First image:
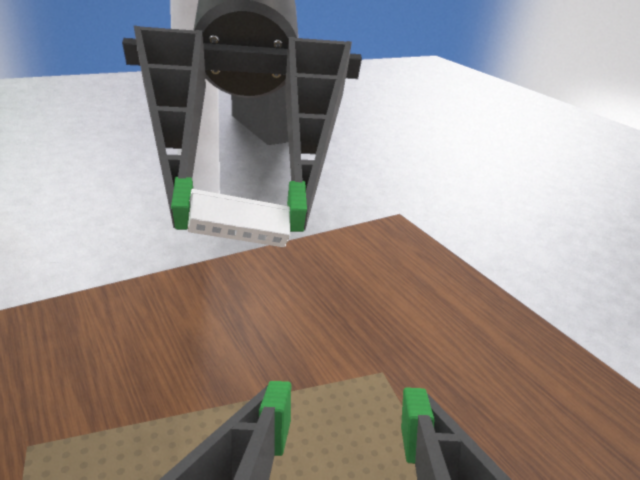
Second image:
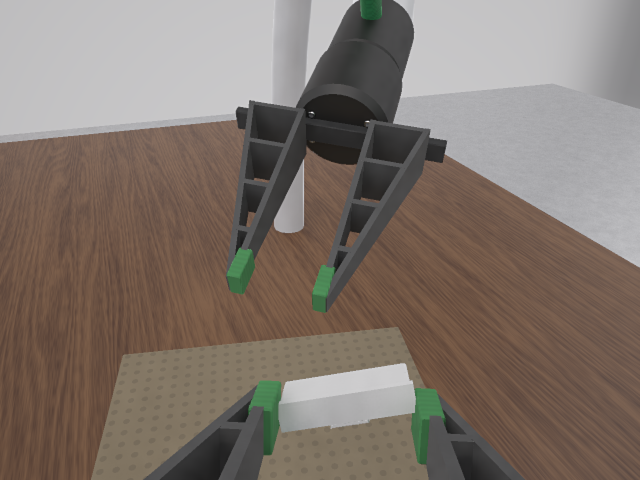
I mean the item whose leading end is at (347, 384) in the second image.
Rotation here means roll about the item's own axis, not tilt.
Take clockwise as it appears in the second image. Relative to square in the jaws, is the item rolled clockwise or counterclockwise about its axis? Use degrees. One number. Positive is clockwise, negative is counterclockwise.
-13
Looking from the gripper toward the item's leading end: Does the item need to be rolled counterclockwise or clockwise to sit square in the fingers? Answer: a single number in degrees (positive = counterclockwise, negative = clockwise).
-13
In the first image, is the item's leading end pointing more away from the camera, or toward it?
Toward
